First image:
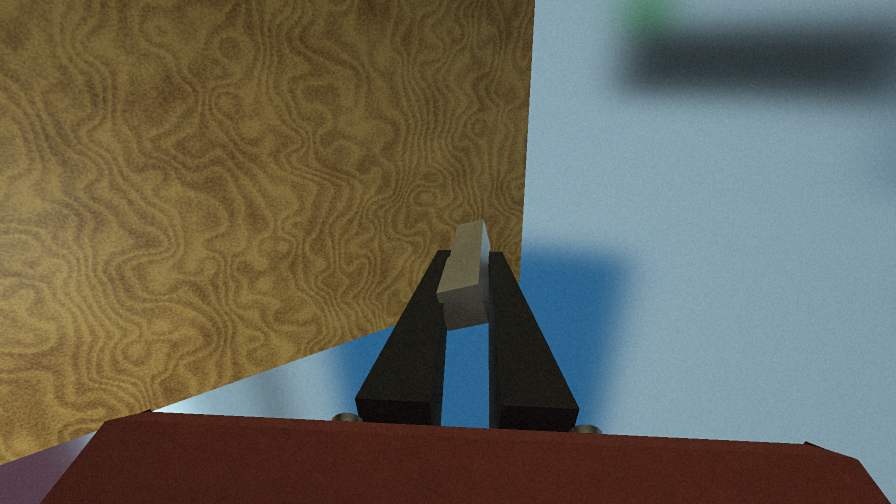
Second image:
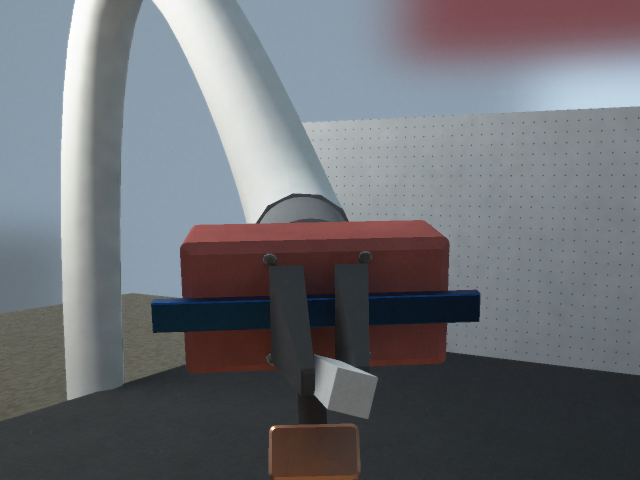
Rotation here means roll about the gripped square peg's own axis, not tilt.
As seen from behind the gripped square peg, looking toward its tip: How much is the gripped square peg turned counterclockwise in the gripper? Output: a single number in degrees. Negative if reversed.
+16
